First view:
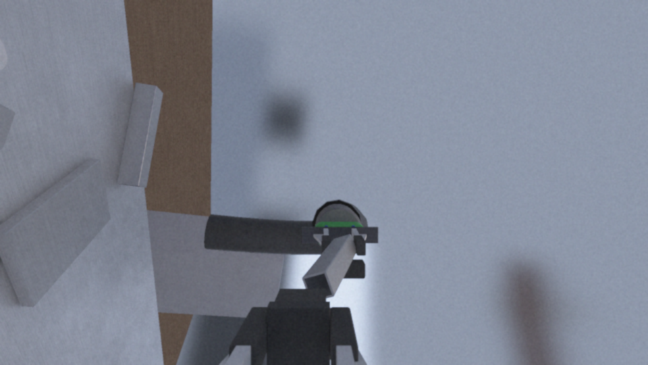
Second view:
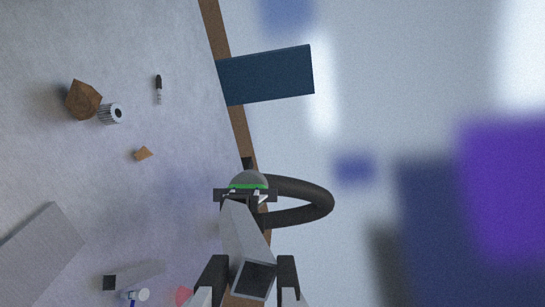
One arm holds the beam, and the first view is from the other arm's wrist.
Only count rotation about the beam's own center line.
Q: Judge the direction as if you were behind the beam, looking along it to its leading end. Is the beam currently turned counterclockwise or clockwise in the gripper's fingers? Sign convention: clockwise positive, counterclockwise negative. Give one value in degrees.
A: 21
